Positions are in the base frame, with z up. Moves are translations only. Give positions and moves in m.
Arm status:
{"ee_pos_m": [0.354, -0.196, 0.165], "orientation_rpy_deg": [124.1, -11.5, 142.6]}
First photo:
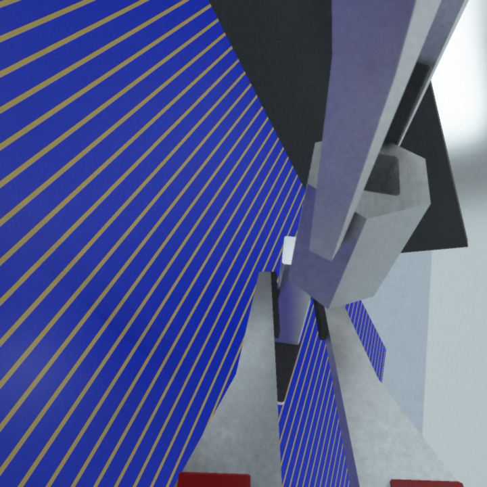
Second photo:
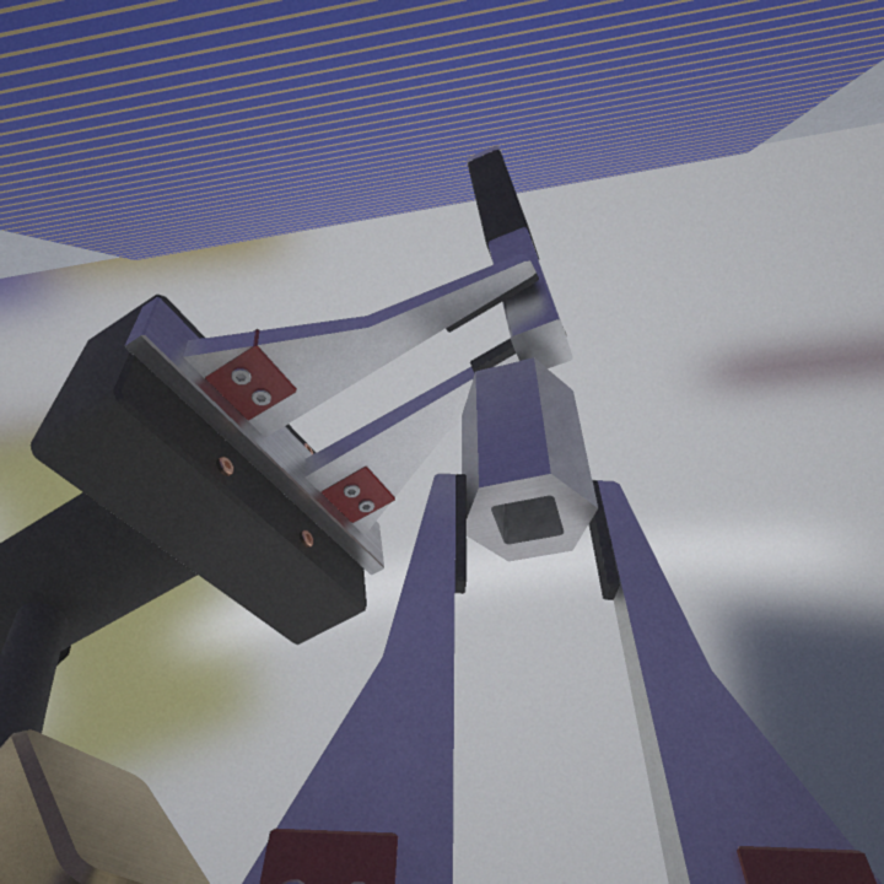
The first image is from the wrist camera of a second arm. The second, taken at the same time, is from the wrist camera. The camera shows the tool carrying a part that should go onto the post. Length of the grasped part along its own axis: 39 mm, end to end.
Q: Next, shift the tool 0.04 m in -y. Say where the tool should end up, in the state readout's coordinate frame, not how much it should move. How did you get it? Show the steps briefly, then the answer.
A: Now at [0.354, -0.196, 0.165]
Move by [0.000, -0.040, 0.000]
x: 0.354 + 0.000 = 0.354
y: -0.196 - 0.040 = -0.236
z: 0.165 + 0.000 = 0.165
=> [0.354, -0.236, 0.165]
